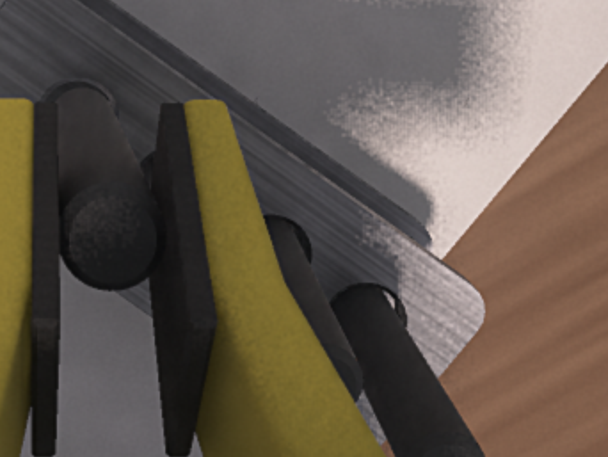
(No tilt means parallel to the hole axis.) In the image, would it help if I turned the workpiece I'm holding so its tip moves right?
Yes

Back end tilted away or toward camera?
toward

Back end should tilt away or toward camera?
away

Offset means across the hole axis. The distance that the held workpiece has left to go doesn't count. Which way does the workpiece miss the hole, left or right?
right

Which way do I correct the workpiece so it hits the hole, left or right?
left

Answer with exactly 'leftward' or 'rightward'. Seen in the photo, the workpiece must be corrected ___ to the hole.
leftward

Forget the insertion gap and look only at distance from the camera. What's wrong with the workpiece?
Too close to the camera.

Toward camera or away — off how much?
1.3 mm toward the camera.
